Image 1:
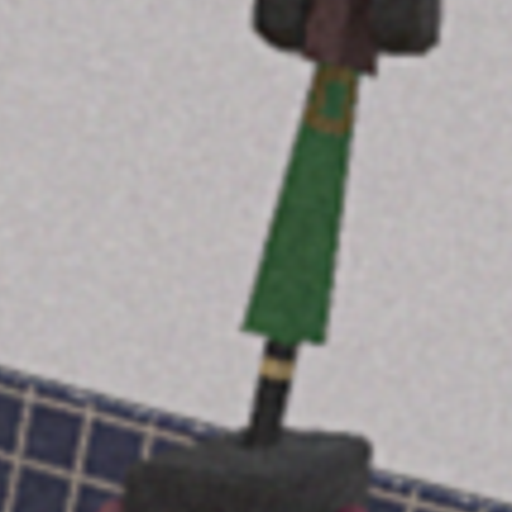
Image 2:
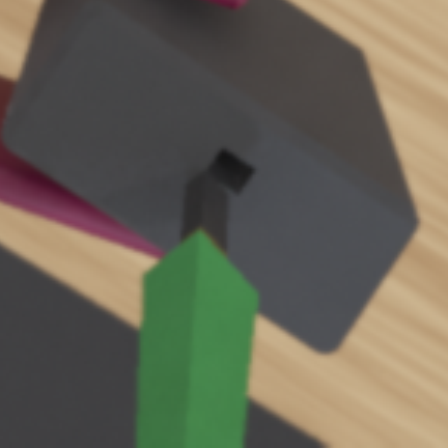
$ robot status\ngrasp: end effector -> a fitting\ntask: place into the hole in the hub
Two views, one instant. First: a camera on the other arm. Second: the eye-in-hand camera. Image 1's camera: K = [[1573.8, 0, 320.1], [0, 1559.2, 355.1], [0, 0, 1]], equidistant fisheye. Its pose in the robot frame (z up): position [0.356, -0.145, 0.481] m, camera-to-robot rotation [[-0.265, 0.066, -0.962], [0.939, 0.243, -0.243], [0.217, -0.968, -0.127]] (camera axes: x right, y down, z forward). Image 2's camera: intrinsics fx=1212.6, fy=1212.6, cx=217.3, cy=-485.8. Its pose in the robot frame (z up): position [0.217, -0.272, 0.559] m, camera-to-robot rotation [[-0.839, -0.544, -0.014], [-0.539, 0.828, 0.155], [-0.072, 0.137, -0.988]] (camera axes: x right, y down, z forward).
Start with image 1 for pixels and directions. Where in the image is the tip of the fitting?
(261,444)
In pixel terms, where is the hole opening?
(244,444)
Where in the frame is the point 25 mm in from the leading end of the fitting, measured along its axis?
(303,239)
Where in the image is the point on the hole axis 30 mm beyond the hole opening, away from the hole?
(256,196)
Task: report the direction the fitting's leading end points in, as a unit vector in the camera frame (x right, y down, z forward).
[-0.20, 0.97, 0.10]
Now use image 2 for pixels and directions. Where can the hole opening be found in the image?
(230,171)
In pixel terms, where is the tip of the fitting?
(207,188)
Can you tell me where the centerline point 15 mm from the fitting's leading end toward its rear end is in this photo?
(199,300)
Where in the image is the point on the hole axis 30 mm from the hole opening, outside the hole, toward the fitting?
(243,374)
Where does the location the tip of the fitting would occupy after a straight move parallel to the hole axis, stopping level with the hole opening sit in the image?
(207,186)
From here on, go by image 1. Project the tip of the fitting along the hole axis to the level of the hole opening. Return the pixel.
(261,447)
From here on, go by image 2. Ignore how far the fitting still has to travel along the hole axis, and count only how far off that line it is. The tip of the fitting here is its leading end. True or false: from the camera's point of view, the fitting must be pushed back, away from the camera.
False
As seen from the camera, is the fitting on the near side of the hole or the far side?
far
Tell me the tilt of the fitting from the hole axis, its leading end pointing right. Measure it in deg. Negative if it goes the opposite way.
+4
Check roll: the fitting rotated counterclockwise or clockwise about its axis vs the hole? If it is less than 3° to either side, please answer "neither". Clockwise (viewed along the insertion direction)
clockwise
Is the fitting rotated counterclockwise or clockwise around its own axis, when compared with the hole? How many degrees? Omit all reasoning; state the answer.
16° clockwise
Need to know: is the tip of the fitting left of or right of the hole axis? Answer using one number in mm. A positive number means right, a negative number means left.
-2
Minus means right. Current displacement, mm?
2 mm
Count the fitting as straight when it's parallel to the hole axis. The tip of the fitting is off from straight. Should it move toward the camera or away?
away
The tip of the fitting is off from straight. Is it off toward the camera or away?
toward
